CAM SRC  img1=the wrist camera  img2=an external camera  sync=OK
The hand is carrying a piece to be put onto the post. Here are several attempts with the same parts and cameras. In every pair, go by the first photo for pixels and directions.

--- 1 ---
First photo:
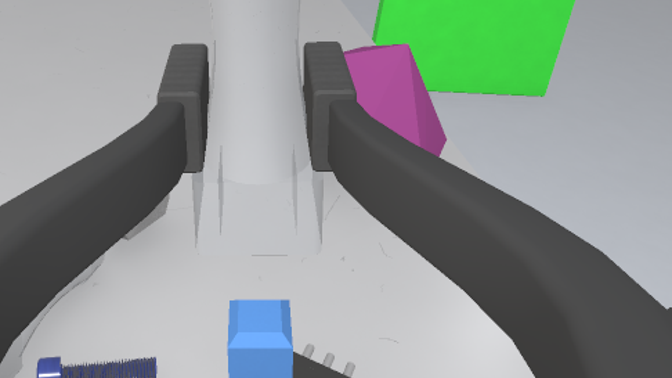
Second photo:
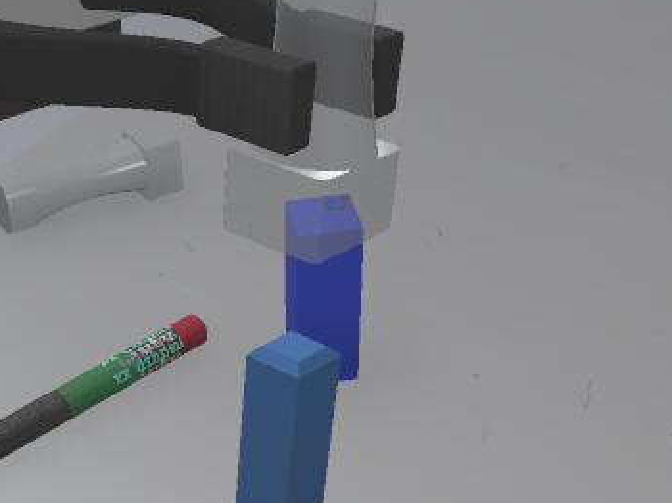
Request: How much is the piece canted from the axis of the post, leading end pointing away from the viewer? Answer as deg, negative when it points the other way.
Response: 0

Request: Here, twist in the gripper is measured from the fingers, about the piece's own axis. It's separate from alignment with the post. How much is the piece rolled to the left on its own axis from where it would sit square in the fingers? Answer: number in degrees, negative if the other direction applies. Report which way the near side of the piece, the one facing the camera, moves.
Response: 0

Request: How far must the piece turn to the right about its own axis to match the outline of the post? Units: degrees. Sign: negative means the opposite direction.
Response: 0

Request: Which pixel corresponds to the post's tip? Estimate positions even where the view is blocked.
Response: (259, 315)

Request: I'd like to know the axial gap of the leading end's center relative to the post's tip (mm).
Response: 24 mm

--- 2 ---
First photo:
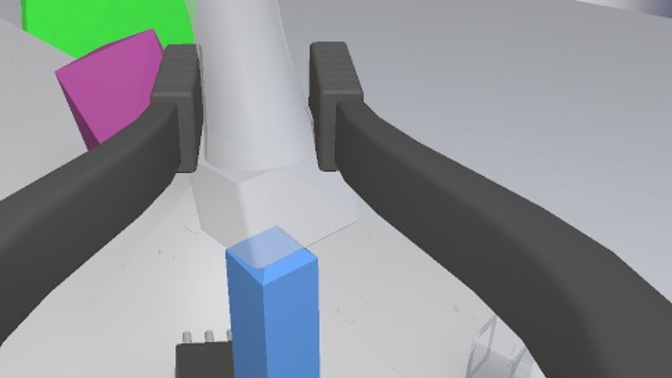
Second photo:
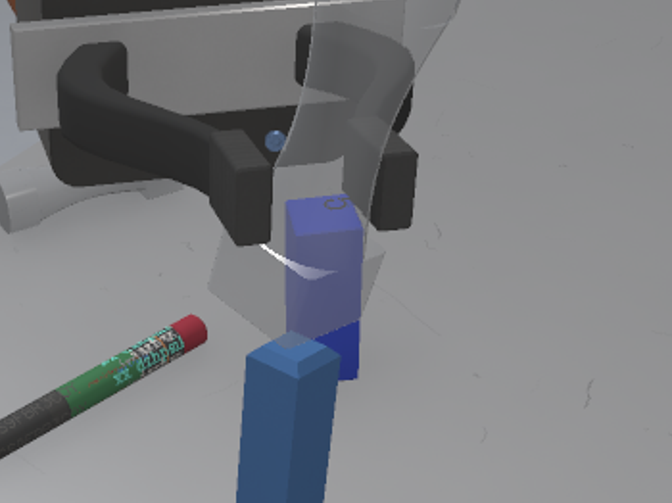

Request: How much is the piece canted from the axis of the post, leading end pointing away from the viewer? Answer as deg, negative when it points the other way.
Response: -9

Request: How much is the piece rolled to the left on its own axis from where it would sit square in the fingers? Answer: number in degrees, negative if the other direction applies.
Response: -30

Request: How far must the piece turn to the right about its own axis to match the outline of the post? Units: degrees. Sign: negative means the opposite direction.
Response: 3

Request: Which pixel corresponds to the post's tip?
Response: (270, 245)

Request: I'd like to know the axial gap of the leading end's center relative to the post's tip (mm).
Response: 7 mm
